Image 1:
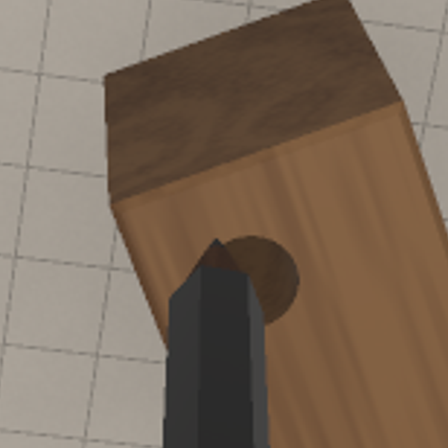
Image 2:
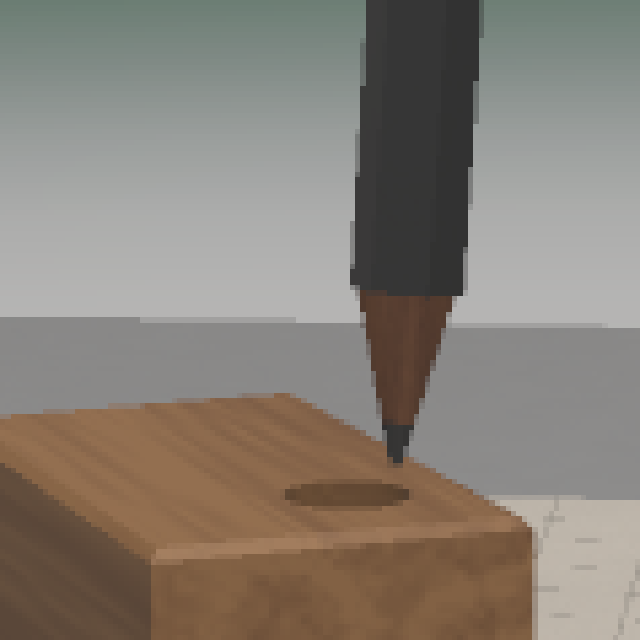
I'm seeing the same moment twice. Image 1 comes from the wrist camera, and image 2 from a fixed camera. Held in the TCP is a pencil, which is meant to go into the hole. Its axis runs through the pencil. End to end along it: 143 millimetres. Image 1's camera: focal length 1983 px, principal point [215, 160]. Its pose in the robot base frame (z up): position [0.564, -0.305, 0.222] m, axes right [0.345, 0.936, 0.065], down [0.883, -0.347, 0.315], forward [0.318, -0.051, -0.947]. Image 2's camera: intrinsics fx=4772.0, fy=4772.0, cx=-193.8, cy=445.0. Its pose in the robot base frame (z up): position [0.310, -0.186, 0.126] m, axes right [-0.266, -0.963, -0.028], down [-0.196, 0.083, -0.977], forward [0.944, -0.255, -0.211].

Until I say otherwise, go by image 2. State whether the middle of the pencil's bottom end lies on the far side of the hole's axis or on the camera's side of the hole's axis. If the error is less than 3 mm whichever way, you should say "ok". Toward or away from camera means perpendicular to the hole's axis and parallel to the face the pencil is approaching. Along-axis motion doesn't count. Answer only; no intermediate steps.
Camera's side

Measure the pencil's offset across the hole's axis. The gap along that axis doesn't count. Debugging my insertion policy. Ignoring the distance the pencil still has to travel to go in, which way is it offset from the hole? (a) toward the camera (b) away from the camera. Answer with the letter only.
a

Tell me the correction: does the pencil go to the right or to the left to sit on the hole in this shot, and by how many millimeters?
To the left, 3.6 millimeters

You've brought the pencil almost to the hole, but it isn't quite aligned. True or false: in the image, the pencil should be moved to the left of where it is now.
True
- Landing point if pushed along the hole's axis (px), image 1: [214, 230]
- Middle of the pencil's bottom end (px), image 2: [395, 465]
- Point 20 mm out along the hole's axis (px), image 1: [268, 368]

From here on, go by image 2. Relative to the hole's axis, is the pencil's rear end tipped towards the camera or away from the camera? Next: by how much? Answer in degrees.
4° away

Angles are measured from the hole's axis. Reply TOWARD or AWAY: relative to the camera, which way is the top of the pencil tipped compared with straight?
AWAY
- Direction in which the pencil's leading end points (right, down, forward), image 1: [0.00, -0.39, 0.92]
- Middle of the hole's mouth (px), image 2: [346, 494]
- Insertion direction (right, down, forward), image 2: [0.03, 0.98, 0.21]
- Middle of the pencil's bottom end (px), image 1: [216, 243]
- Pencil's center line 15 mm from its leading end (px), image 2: [408, 262]
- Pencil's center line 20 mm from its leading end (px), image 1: [216, 343]

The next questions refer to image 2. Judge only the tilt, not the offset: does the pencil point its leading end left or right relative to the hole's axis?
Left

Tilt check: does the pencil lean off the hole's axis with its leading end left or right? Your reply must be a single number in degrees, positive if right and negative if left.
-4
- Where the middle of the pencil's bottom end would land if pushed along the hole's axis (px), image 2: [395, 510]
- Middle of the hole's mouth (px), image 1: [249, 282]
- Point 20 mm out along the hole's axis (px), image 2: [345, 231]

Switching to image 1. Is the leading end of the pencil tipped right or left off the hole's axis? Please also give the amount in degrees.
4° right
